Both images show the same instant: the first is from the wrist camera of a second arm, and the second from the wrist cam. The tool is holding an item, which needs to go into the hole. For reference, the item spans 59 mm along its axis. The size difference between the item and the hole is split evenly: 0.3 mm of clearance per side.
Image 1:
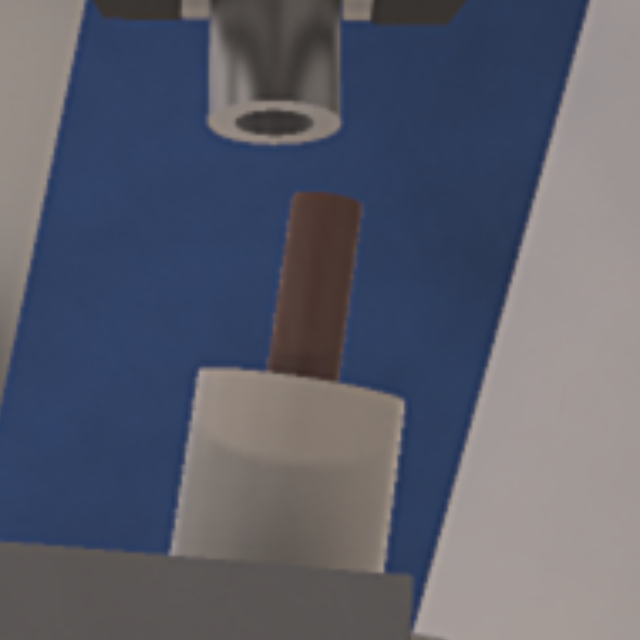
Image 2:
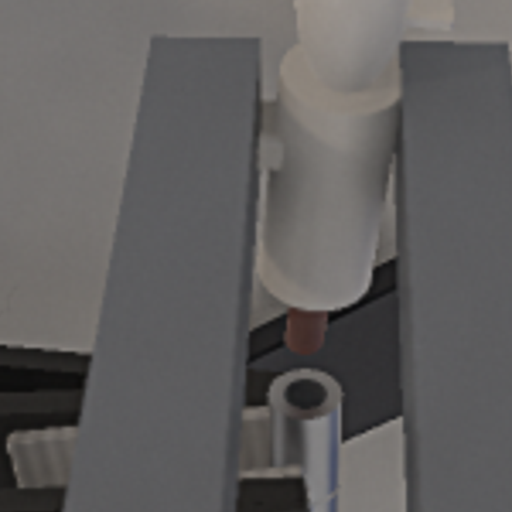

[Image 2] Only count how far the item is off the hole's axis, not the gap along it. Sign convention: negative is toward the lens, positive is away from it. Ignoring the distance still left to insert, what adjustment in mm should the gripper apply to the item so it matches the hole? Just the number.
-2.8
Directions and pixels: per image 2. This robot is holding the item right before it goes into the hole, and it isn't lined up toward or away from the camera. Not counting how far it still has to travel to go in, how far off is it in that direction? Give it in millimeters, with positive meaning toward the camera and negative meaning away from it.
-2.8 mm
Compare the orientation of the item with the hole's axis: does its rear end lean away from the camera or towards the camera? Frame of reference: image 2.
Towards
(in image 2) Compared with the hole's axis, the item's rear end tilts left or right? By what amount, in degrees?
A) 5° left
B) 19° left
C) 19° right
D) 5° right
D
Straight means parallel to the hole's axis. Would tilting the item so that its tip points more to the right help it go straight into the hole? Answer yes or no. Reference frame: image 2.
yes
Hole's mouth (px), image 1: [274, 123]
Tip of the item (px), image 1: [327, 199]
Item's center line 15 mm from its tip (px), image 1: [286, 490]
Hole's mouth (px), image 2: [305, 393]
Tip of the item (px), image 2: [304, 340]
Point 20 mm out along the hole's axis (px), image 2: [306, 225]
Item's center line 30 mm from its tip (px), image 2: [339, 100]
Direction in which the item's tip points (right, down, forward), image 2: [-0.10, 0.77, 0.63]
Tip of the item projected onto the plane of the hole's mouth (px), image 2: [303, 374]
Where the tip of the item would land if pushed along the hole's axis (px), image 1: [327, 123]
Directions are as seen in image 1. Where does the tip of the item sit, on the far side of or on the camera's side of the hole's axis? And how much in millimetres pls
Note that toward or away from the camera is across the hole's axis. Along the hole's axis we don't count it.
0.0 mm
